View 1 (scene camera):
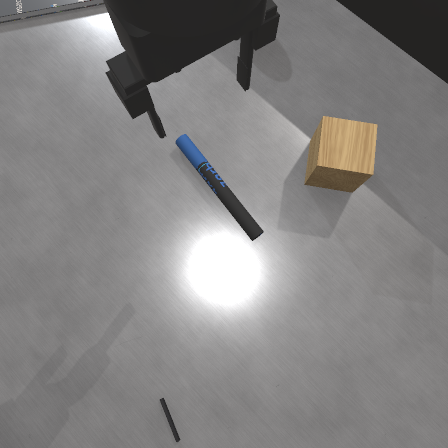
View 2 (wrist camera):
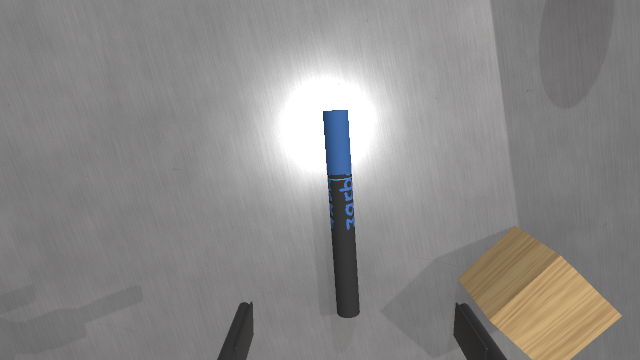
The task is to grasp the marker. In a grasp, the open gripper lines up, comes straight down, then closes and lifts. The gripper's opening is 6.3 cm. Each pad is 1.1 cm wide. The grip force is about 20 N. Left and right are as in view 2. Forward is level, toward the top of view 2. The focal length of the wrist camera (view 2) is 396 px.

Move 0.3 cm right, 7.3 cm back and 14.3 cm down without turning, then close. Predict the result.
It's held firmly, and lifts cleanly.

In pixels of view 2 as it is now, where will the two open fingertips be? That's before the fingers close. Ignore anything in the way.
(295, 302) and (384, 303)

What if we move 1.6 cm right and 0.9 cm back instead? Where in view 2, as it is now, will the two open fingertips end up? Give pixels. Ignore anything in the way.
(304, 344) and (502, 345)
